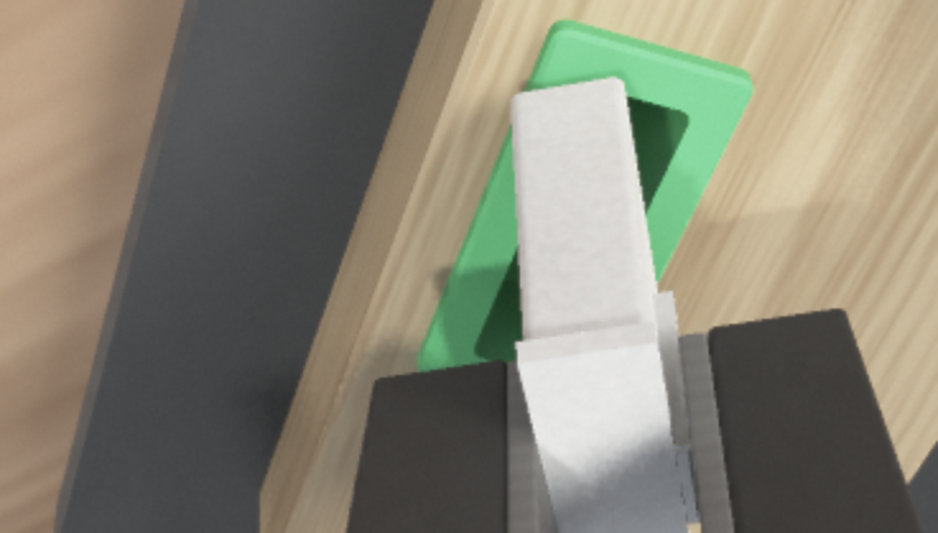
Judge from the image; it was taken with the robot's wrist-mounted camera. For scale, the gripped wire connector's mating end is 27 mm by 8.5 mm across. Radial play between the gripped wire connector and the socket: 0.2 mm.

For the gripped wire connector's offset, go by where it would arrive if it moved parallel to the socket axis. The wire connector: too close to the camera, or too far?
Too close
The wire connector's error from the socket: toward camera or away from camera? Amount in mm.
Toward camera, 2.2 mm.
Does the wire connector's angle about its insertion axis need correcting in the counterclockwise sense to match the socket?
No.
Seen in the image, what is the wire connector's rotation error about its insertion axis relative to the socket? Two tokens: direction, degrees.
anticlockwise 29.9
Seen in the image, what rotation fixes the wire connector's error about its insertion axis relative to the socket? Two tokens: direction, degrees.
clockwise 29.9
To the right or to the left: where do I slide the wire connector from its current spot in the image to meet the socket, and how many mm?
To the left, 1.4 mm
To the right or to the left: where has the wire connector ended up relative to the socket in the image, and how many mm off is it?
To the right, 1.4 mm
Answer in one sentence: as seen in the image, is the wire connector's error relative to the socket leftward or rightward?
Its error is rightward.
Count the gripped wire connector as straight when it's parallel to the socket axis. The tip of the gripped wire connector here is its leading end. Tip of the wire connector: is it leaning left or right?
Right.
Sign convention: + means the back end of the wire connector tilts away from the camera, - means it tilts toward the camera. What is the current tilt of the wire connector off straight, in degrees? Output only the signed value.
+2.9
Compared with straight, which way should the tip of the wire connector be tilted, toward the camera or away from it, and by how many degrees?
Away from the camera, 2.9°
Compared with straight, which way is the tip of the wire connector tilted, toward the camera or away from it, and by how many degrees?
Toward the camera, 2.9°
